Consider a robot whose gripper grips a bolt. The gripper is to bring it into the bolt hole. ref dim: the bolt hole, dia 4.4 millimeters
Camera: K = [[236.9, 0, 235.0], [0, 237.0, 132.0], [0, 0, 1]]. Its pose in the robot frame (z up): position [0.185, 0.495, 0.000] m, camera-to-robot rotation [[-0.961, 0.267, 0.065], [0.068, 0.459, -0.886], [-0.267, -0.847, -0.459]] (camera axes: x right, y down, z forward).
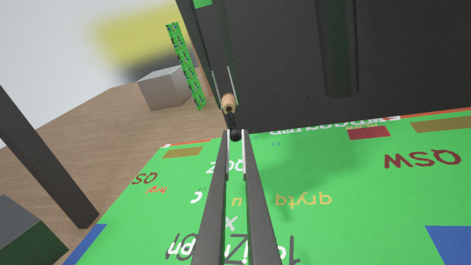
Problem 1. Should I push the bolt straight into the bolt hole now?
No. Swing the bolt's rear end 8° left and 18° up in the image, pivoting on its tip. Shift the bolt 3.9 mm down in the image. Then guide it straight in.

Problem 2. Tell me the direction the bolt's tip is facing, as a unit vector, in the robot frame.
[0.05, -0.97, 0.23]

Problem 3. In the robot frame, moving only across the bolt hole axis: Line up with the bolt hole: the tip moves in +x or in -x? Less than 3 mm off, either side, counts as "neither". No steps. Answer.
neither

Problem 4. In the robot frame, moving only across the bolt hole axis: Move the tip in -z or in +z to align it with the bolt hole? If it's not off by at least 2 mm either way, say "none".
-z
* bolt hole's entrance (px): [229, 109]
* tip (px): [229, 114]
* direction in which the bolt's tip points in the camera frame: [-0.17, -0.63, 0.76]

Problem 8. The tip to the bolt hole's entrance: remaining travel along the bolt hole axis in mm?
Can't tell exactly at this size: probably 21 to 38 mm. A closer look would settle it.
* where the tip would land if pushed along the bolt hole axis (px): [229, 103]
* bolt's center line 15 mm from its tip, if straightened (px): [230, 122]
